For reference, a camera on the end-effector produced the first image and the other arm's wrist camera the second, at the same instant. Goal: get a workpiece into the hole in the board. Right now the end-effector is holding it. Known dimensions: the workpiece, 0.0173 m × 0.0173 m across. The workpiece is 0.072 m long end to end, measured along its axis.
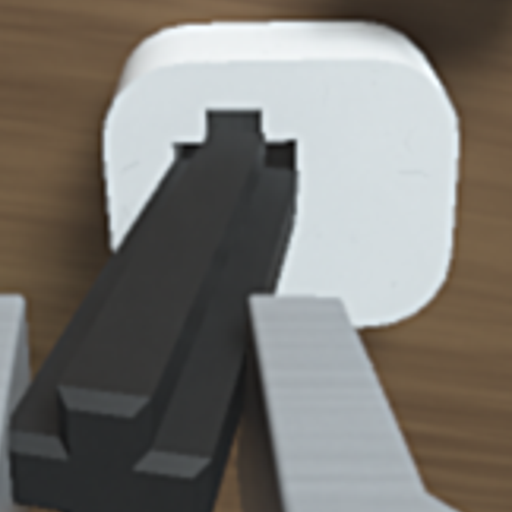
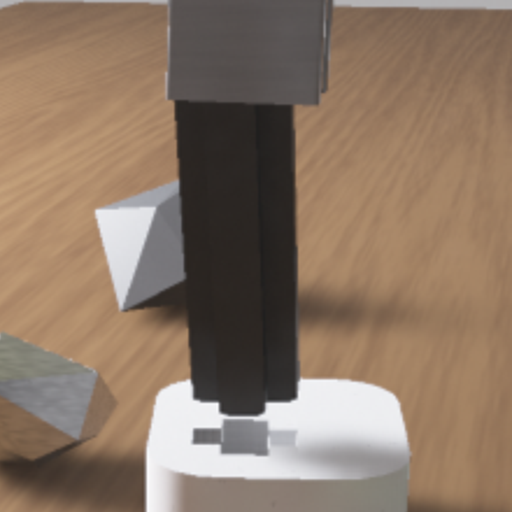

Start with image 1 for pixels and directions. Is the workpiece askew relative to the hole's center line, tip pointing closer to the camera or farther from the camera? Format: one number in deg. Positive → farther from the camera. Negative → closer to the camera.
3
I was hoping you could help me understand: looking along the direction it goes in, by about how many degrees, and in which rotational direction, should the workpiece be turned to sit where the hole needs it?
4° counterclockwise
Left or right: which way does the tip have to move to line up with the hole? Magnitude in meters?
0.000 m
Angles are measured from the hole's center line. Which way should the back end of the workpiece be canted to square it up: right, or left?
It should be canted right.
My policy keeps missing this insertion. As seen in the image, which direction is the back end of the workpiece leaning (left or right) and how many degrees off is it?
Left, 9 degrees
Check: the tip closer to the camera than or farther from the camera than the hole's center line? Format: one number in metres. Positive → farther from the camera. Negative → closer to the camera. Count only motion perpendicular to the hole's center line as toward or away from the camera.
0.000
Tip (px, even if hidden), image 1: (236, 187)
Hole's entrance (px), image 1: (235, 166)
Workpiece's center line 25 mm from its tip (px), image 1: (204, 258)
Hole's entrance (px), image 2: (244, 436)
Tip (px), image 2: (246, 395)
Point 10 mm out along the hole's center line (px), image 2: (246, 379)
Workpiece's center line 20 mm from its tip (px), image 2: (242, 282)
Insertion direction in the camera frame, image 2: [0.01, 0.91, 0.41]
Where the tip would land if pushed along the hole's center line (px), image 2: (245, 436)
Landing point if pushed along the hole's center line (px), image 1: (236, 167)
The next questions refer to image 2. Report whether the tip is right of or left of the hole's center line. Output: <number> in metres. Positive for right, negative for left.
0.000
